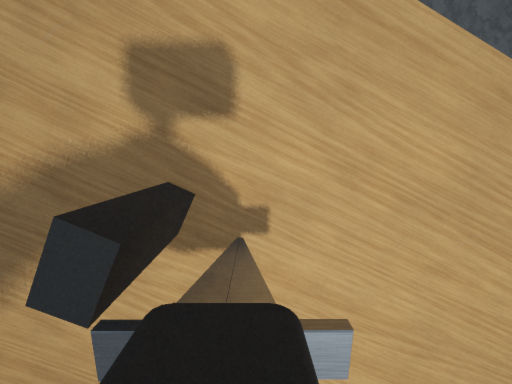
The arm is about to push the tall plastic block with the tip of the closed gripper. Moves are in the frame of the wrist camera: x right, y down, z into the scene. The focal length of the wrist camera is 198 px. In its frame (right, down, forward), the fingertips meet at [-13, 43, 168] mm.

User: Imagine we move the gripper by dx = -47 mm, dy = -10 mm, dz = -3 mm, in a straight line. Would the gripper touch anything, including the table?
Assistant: Yes.
